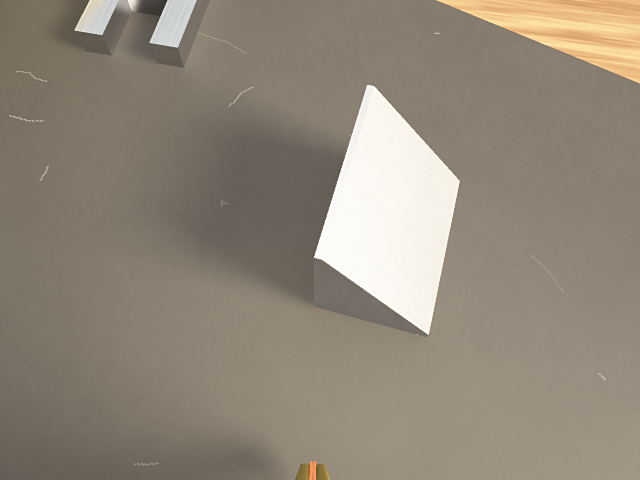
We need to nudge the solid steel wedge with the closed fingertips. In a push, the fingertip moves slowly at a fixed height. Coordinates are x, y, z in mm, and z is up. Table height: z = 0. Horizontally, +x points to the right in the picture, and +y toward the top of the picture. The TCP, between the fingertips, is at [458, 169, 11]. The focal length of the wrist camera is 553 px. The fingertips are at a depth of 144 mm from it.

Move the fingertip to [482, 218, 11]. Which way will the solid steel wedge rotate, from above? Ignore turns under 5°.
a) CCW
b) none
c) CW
a
